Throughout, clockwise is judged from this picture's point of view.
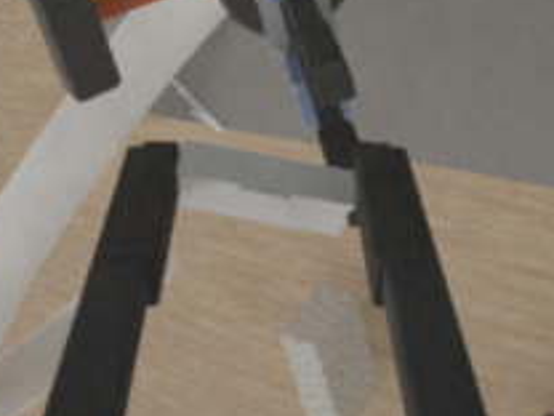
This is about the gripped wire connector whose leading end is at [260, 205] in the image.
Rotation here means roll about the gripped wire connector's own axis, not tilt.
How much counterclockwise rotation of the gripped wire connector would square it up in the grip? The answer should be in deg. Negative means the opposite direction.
8
